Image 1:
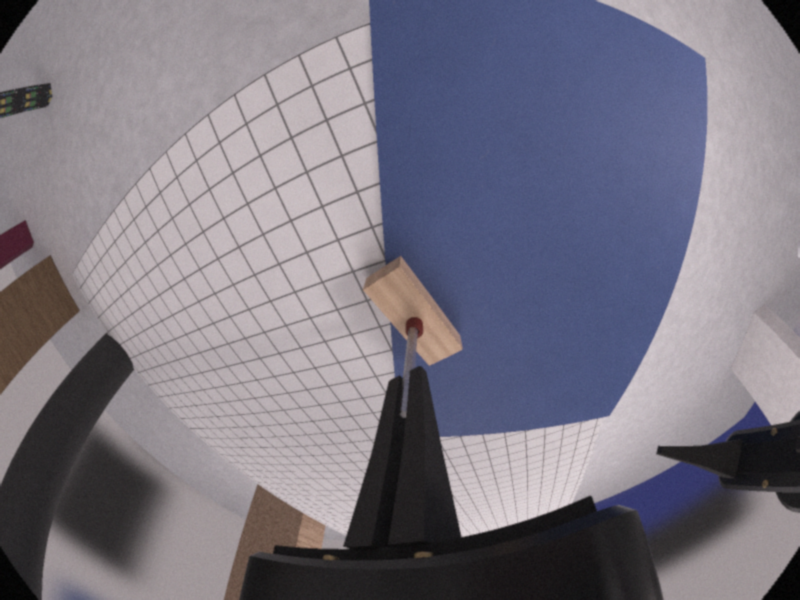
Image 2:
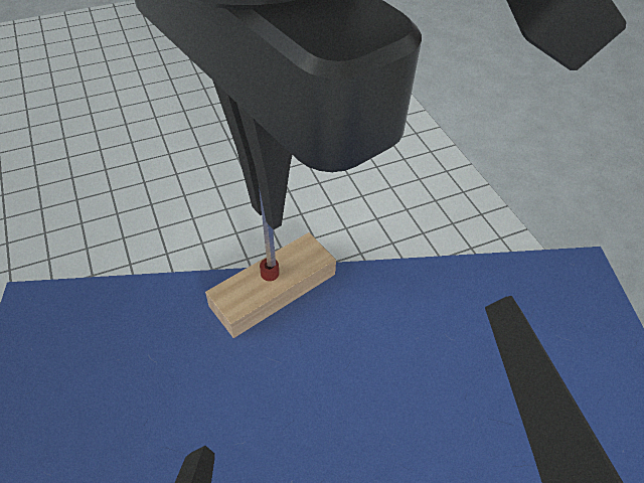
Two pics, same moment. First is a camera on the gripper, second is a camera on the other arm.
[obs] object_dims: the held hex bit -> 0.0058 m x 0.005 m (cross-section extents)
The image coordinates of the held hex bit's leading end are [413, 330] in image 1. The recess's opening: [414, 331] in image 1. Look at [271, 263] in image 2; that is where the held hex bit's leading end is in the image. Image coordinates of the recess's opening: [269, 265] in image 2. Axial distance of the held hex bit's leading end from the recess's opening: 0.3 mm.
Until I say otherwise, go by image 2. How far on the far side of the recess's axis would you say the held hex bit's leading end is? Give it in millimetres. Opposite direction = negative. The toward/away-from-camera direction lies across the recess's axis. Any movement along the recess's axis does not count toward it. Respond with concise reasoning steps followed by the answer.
Image 2: tip at [271, 263], recess at [269, 265]
Image 1: tip at [413, 330], recess at [414, 331]
Let g be the gap along the axis, d the offset away from image 2's camera, and s the offset to the right in image 2
s ≈ 1.3 mm
In image 2 it looks 0.8 mm out along the axis: 0.6 g + 0.8 d = 0.8
In image 1 it looks -0.8 mm across the axis (right is positive): -1.0 d - 0.04 s = -0.8
Solving: g = 0.3 mm, d = 0.7 mm
Answer: +0.7
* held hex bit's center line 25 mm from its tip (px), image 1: [410, 359]
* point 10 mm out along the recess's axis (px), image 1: [414, 342]
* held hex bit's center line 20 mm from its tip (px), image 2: [269, 240]
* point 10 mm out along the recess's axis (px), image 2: [268, 254]
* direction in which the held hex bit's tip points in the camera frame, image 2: [0.00, 0.67, 0.74]
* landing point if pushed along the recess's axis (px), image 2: [271, 264]
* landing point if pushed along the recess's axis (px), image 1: [413, 330]
